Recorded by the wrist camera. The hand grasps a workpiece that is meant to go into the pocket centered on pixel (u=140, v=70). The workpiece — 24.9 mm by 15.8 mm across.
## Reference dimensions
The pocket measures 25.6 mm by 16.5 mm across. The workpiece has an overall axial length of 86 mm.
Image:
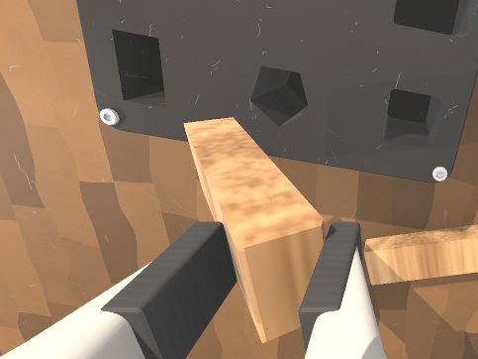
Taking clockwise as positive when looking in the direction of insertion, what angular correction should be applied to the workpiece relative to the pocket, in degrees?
10°

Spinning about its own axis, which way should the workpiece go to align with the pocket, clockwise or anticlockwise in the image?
It should go clockwise.

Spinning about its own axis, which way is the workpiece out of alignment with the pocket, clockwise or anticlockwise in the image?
It's out anticlockwise.

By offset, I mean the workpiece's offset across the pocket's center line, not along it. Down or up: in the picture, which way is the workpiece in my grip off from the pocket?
down

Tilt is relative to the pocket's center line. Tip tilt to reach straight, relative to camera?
31° toward the camera.

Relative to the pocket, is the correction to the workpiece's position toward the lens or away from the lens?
Away from the lens

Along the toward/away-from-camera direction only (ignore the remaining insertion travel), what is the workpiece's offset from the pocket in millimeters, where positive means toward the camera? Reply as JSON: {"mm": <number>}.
{"mm": 23.0}

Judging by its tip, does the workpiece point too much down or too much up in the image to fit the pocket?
up

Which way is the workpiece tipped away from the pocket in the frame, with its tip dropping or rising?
rising

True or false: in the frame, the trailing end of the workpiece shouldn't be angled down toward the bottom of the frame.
True
